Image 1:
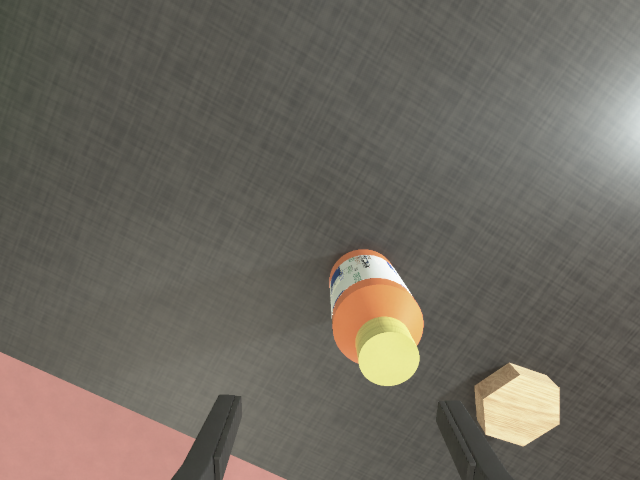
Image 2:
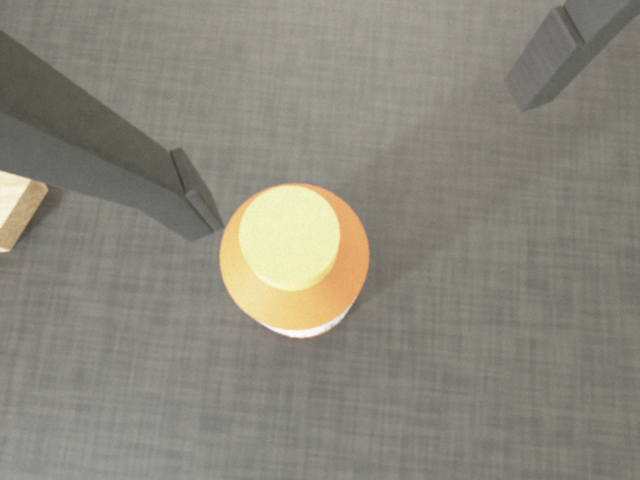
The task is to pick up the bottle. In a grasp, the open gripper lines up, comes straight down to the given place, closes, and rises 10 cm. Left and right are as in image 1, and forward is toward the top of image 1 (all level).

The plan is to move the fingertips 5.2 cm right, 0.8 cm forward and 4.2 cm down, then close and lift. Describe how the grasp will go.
A finger hits the bottle on the way in.

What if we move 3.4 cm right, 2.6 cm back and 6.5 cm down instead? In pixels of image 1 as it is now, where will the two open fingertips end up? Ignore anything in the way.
(326, 364) and (453, 368)

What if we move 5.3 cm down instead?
(264, 335) and (403, 339)

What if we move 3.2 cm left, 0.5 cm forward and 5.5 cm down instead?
(206, 326) and (345, 330)
